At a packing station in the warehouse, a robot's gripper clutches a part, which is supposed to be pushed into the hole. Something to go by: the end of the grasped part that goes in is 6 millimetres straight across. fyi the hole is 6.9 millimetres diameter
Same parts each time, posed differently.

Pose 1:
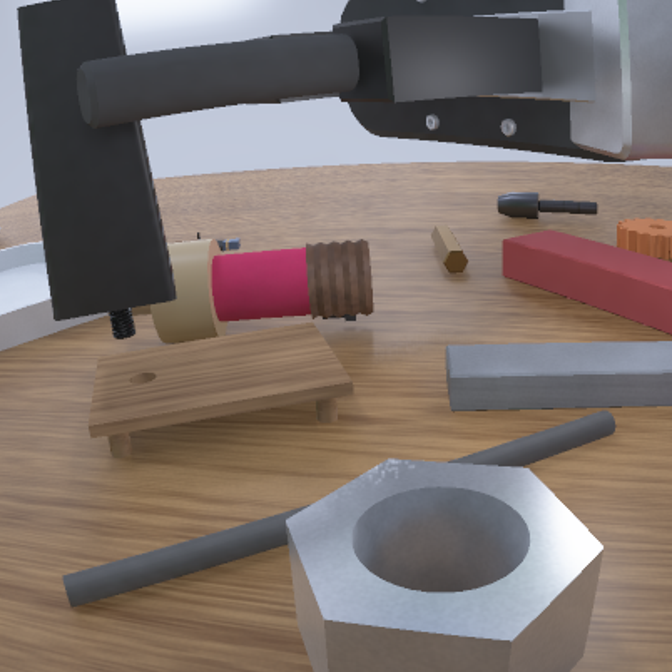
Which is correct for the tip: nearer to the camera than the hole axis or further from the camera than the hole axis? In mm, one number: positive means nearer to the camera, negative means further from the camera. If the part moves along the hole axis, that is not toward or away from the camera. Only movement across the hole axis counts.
-3
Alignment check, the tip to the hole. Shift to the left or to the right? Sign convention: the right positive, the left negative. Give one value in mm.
2
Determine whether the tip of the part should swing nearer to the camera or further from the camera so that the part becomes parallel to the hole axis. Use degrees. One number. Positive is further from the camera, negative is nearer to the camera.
0
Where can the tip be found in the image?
(124, 335)
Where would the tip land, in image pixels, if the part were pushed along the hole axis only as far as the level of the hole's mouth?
(132, 375)

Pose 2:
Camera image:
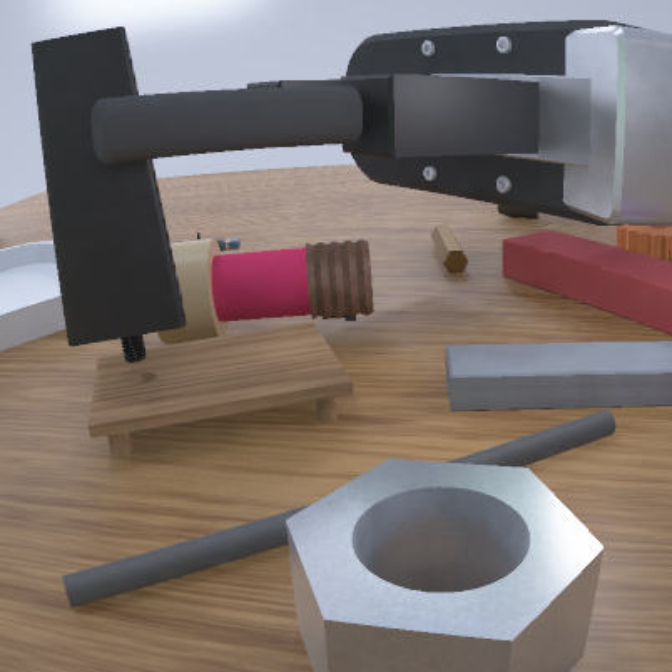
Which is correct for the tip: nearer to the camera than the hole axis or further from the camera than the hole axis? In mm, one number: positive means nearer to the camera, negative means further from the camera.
-8
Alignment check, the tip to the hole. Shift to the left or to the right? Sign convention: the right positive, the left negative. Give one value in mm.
1
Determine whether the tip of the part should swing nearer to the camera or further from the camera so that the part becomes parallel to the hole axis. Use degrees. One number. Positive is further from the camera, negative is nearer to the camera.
0
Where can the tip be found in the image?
(135, 358)
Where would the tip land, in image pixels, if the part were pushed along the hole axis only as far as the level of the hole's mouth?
(137, 368)
